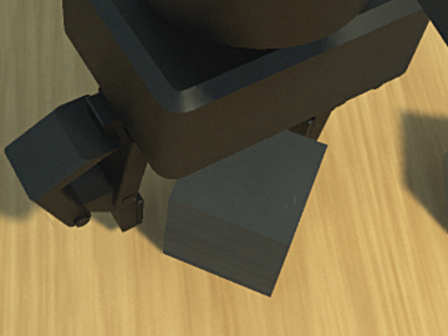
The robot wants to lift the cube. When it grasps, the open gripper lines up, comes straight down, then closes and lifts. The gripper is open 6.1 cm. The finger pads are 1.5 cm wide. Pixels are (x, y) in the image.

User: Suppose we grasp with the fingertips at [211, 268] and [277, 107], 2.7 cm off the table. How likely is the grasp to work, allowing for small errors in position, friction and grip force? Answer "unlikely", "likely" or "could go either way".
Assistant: likely
